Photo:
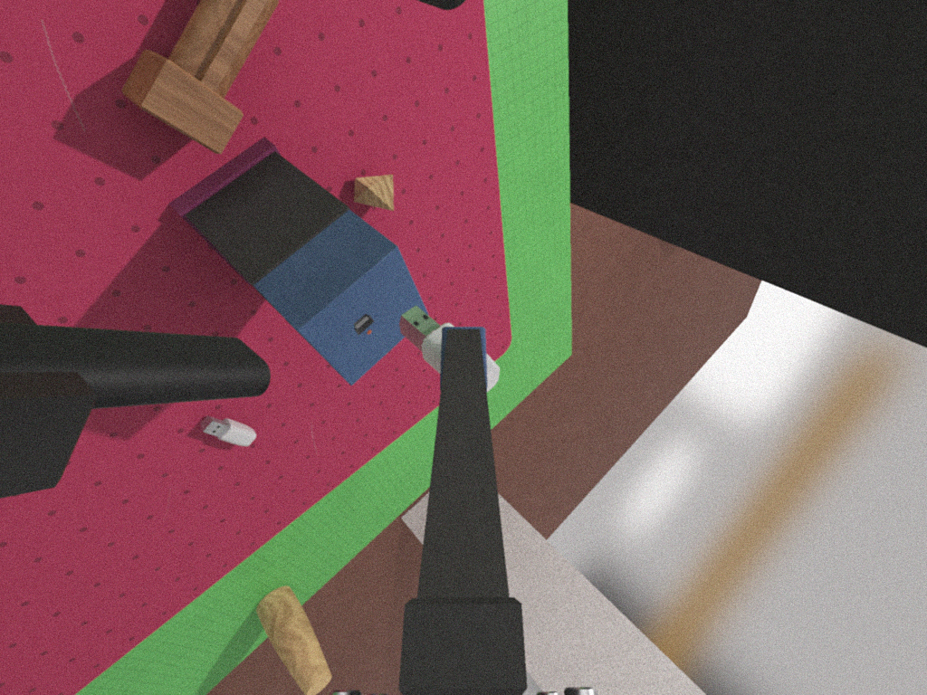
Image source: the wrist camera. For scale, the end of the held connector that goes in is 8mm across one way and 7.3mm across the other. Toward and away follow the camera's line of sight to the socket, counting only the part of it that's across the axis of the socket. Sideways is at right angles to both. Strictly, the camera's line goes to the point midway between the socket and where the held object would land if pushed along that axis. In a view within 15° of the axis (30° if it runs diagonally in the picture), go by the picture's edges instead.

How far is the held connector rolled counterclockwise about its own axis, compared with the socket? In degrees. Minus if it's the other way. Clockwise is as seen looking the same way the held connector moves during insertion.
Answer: -13
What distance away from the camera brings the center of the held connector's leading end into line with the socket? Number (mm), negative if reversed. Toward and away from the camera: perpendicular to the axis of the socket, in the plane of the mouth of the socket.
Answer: +37.3
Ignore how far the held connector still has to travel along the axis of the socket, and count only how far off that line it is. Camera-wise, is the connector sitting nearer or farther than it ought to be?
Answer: nearer
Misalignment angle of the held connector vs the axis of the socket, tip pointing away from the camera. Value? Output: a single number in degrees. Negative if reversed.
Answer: 0
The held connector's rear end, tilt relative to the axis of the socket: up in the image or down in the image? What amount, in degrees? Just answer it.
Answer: 0°
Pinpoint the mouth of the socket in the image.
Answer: (363, 323)
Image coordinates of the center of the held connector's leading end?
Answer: (409, 317)
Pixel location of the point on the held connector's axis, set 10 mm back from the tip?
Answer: (431, 336)
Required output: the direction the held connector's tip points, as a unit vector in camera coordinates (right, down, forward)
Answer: [-0.70, -0.56, 0.44]
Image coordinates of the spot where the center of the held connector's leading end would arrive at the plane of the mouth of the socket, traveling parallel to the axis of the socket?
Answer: (335, 254)
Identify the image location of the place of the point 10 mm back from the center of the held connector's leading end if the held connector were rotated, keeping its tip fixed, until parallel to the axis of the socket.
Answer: (431, 336)
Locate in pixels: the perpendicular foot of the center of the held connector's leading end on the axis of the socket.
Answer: (426, 382)
